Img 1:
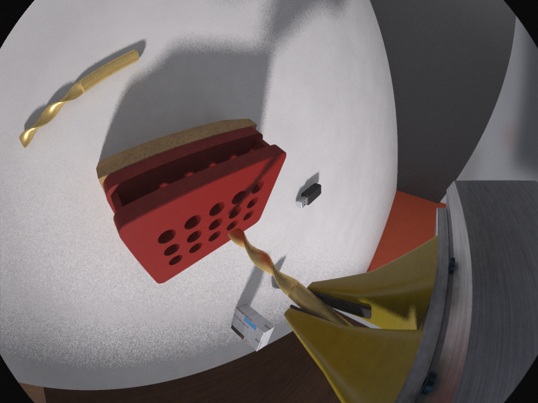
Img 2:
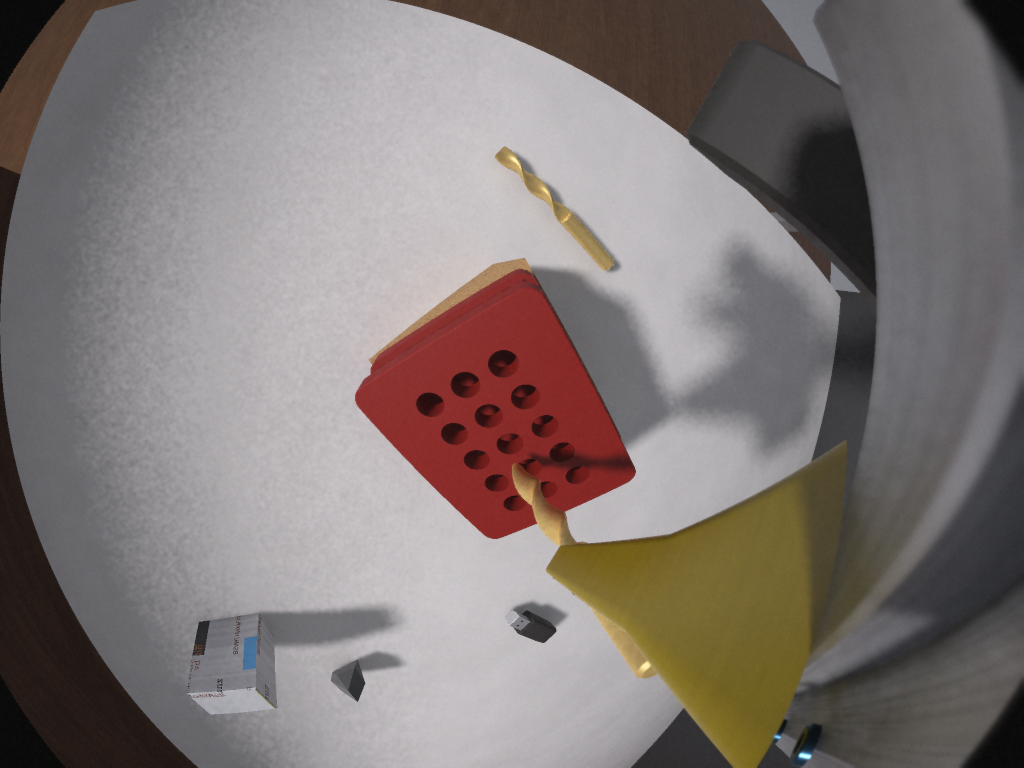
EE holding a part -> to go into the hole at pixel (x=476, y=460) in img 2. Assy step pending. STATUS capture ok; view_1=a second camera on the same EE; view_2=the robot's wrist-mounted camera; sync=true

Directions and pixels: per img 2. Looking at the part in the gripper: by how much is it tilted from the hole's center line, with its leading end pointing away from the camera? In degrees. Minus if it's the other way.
14
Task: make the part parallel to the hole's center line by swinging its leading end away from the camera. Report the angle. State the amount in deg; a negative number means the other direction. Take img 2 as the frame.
-14
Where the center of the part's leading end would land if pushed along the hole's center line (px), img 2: [517, 453]
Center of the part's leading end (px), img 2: [519, 471]
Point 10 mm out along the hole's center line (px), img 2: [476, 482]
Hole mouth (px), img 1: [214, 236]
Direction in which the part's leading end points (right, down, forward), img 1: [-0.66, -0.47, 0.58]
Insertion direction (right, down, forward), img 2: [-0.06, -0.48, 0.87]
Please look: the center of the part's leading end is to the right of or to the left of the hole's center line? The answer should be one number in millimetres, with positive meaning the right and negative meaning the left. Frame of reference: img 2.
13.0
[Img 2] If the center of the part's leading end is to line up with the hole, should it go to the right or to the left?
Left
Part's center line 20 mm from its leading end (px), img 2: [543, 507]
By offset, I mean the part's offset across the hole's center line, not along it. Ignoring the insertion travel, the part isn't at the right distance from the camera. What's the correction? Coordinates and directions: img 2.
Move it farther from the camera.
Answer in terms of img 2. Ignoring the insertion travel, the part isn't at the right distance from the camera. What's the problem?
It's too close to the camera.
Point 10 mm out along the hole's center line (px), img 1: [226, 250]
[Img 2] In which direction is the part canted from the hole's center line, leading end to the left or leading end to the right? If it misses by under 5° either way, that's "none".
Left
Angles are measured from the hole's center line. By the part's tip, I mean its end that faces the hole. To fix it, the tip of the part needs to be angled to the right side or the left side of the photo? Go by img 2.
It needs to be angled to the right side.
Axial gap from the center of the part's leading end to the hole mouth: 8.4 mm
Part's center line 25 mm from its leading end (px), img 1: [268, 266]
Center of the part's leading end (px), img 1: [234, 232]
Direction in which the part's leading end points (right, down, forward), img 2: [-0.28, -0.24, 0.93]
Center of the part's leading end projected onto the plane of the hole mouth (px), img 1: [223, 219]
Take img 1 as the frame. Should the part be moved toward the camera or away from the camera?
away from the camera
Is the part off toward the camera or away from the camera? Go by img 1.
toward the camera
